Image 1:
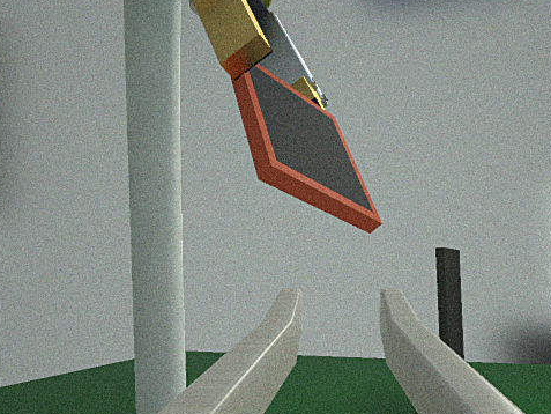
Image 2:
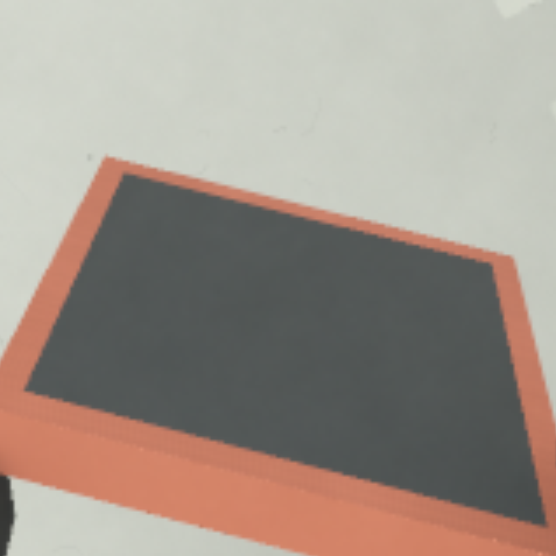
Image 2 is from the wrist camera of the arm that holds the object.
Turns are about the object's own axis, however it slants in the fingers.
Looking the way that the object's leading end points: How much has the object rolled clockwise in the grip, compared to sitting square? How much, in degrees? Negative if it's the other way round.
16
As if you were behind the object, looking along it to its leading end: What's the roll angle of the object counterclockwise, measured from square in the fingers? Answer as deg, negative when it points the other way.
-16
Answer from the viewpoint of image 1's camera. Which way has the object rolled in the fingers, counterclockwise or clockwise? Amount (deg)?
16° counterclockwise
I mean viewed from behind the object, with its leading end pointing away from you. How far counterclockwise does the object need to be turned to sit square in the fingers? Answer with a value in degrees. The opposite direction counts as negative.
16
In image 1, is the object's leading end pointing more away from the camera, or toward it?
toward
